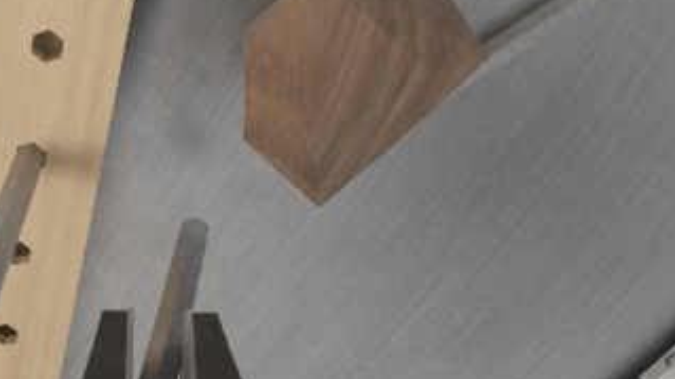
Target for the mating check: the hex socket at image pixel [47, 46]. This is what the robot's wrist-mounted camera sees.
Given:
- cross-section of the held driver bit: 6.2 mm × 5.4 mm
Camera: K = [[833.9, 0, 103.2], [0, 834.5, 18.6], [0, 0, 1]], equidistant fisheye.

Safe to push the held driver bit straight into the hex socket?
No. Swing the held driver bit's tail end 7 degrees to the right, pivoting on its leading end. Twist it 9 degrees clockwise, as seen from its tail end. Shift the held driver bit 33.2 mm to the left and 29.7 mm toward the viewer. Then slide it straight in.
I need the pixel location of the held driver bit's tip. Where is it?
(195, 229)
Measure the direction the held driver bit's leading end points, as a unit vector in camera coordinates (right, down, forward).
[0.22, -0.31, 0.93]
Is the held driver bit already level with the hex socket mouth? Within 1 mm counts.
no
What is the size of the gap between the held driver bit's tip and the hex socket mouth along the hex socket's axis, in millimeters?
7.0 mm
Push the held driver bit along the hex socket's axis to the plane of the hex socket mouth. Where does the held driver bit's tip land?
(195, 210)
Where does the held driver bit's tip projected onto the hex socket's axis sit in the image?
(41, 60)
